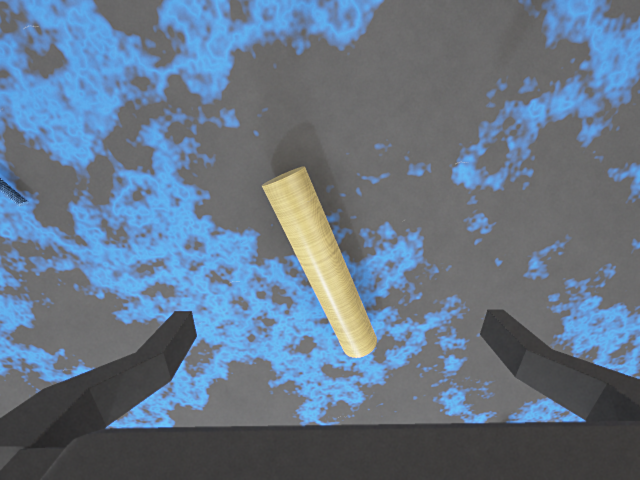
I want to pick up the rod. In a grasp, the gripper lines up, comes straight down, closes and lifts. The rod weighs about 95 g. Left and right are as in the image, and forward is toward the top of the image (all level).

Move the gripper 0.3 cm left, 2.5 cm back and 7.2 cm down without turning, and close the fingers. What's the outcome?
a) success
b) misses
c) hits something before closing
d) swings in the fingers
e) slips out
b

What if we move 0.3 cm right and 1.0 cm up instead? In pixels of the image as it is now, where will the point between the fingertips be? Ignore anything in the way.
[351, 343]

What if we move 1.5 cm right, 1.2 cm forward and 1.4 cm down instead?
[374, 275]

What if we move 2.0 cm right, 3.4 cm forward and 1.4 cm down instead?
[392, 225]

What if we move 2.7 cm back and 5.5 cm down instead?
[331, 297]
